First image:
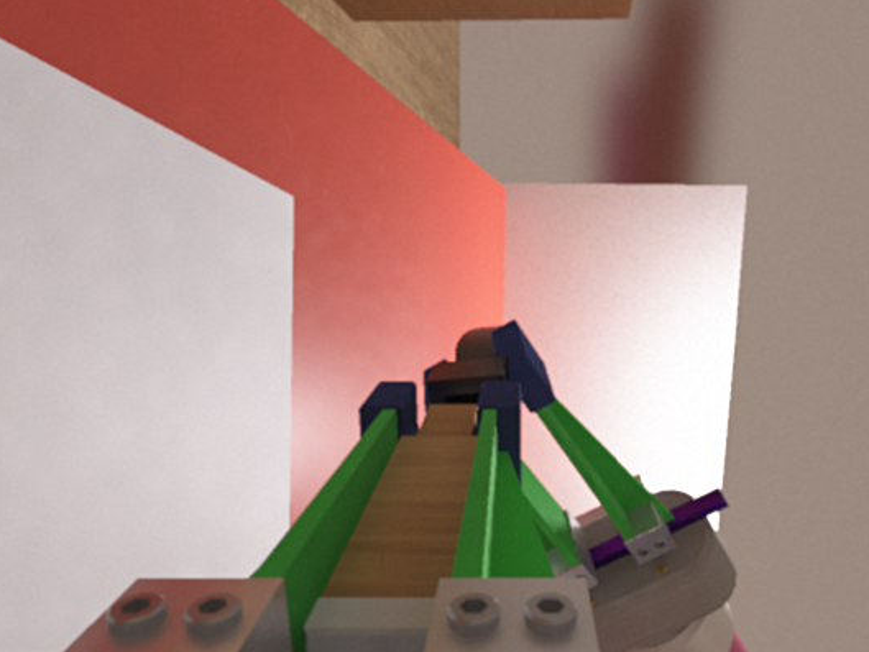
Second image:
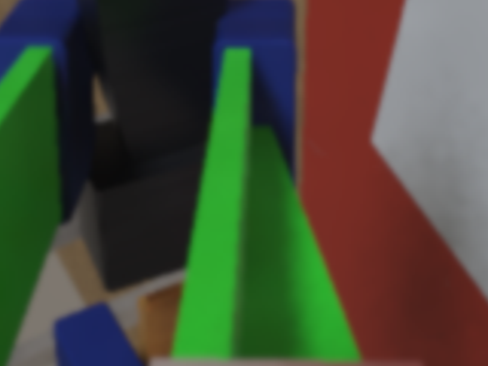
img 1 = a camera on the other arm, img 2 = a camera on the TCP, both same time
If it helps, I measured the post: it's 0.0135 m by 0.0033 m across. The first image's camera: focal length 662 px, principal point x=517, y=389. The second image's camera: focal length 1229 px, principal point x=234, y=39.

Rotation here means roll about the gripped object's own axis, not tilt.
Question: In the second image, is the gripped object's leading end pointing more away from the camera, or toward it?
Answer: away
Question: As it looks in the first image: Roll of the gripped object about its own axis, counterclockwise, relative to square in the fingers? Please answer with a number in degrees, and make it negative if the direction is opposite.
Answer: -25
